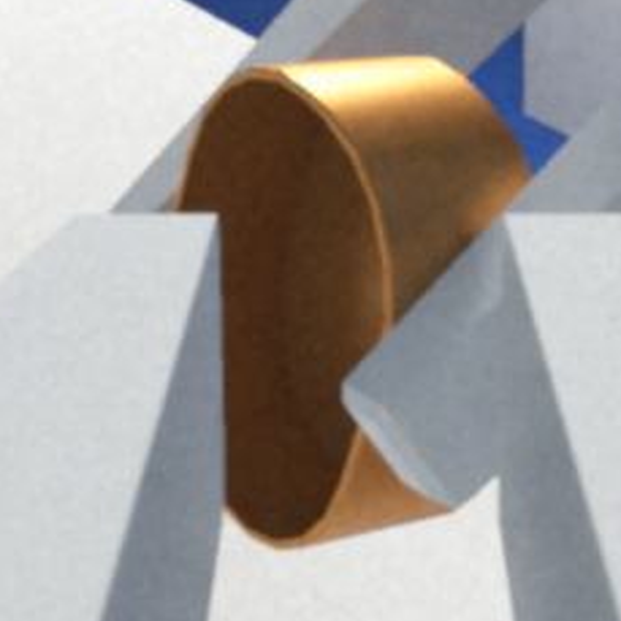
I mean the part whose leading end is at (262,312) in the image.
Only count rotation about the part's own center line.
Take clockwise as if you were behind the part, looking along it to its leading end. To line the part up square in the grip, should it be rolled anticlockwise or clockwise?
clockwise
